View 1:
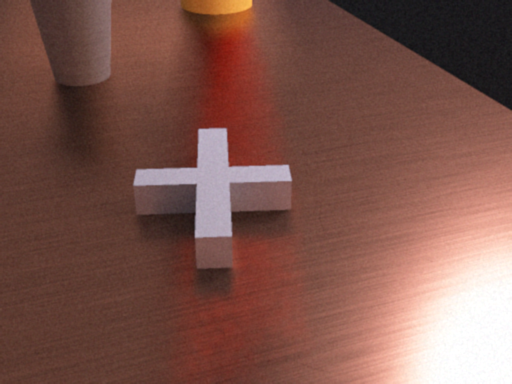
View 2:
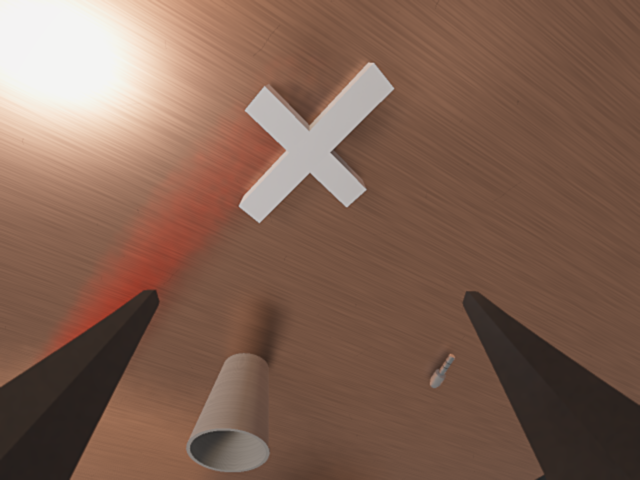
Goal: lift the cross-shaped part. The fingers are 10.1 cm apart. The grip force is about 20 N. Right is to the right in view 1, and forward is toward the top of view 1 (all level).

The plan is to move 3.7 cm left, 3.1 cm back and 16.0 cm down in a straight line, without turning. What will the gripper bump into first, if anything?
The cross-shaped part
